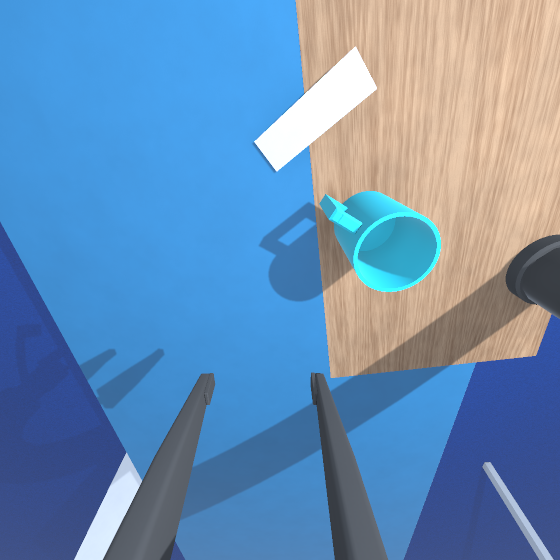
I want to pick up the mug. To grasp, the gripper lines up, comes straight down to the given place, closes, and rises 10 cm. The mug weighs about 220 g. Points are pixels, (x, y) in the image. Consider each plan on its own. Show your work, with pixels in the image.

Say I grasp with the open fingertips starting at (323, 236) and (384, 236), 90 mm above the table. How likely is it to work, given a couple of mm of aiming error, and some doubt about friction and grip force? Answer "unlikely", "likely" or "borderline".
Way in: clear.
The fingers overlap it by 8 mm from their tips.
Width at the pads: 6 mm
Once gripped, the pads press on it head-on.
Weight: about 220 g
Center of mass: (371, 231), 29 mm horizontally from the middle of where it's gripped
The pads can hold that.
Answer: likely

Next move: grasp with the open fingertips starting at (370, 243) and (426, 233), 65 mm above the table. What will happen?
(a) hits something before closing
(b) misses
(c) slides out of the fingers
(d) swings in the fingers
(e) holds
Way in: clear.
The fingers overlap it by 32 mm from their tips.
Width at the pads: 4 mm
Once gripped, the pads press on it head-on.
Weight: about 220 g
Center of mass: (371, 231), 40 mm horizontally from the middle of where it's gripped
The pads can hold that.
Answer: e

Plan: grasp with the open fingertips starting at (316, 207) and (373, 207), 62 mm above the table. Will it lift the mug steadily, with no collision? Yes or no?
Way in: a finger hits the mug at (390, 214).
Answer: No
